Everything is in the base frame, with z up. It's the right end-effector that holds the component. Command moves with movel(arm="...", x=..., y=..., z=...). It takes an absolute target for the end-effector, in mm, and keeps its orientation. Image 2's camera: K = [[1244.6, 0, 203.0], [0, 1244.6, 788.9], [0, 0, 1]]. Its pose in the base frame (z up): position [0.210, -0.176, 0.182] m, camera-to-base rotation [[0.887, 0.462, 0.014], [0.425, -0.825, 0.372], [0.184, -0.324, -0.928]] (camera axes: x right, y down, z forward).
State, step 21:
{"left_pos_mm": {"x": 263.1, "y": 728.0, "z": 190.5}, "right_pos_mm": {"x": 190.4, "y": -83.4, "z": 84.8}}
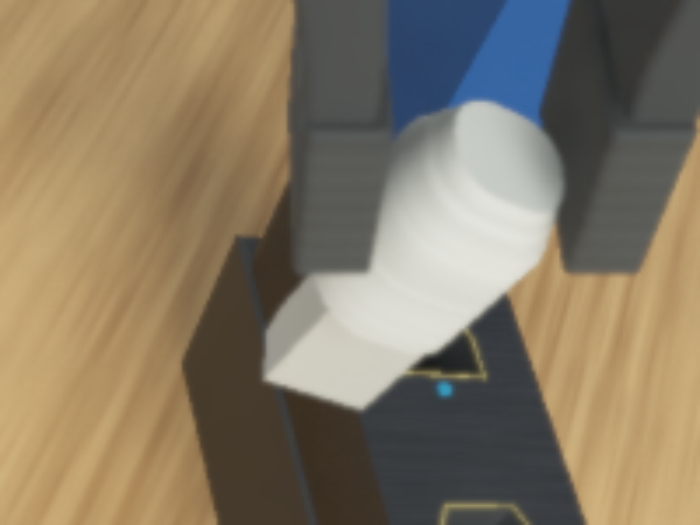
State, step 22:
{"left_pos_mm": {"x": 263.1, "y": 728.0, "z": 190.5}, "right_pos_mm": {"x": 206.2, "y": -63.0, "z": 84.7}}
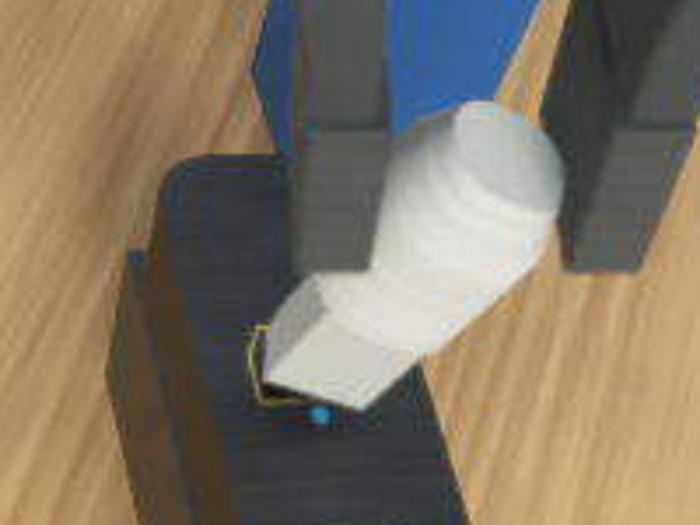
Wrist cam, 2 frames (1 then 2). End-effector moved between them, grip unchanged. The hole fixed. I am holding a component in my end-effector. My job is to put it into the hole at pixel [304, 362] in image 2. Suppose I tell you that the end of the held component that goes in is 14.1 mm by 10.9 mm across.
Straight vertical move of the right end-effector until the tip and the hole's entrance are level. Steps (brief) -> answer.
Now at {"x": 206.2, "y": -63.0, "z": 84.7}
Move by {"x": 0.0, "y": 0.0, "z": -5.9}
x: 206.2 + 0.0 = 206.2
y: -63.0 + 0.0 = -63.0
z: 84.7 - 5.9 = 78.8
Answer: movel(arm="right", x=206.2, y=-63.0, z=78.8)
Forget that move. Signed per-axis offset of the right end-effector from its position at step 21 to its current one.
{"x": 15.8, "y": 20.4, "z": -0.1}
